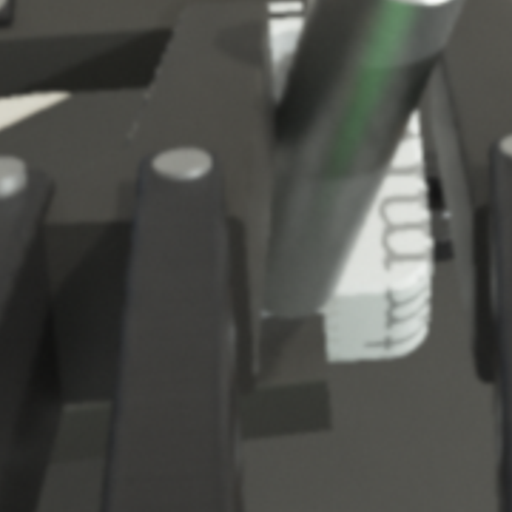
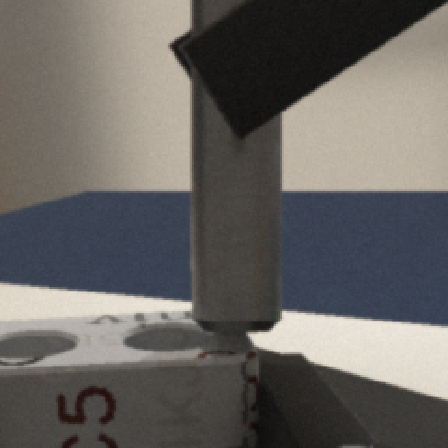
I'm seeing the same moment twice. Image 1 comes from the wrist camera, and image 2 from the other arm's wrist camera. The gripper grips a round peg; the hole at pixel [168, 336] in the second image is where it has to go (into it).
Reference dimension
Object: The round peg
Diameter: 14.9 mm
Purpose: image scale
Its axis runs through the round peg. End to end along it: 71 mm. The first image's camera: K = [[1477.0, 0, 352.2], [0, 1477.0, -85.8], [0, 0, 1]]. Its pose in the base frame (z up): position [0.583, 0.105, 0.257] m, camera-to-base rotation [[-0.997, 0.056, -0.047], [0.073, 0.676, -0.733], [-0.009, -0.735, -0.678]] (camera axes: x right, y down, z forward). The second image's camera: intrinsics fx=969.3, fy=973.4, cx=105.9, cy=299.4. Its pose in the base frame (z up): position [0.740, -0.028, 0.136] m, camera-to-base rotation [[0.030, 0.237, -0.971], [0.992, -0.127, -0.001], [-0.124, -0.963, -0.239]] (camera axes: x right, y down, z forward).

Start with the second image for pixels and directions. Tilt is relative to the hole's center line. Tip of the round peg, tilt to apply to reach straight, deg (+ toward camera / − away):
-12°
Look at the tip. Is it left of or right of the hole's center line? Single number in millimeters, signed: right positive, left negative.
11.5
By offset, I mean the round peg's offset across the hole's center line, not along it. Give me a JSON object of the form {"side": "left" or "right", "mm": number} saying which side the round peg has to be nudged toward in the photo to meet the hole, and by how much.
{"side": "left", "mm": 11.5}
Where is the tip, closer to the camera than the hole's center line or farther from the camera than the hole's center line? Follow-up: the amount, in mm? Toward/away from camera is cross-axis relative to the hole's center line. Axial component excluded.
closer, 1.9 mm
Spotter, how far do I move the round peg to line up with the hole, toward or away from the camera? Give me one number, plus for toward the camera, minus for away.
-1.9 mm
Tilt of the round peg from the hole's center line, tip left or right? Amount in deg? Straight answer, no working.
left, 1°
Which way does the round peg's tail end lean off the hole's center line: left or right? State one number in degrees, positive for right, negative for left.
1
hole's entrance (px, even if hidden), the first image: (304, 203)
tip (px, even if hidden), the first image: (283, 271)
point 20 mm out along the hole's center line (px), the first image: (299, 119)
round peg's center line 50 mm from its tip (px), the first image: (364, 55)
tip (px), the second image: (236, 330)
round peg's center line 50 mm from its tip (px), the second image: (236, 26)
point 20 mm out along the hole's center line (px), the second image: (164, 219)
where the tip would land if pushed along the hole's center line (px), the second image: (237, 337)
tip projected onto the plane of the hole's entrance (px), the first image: (284, 276)
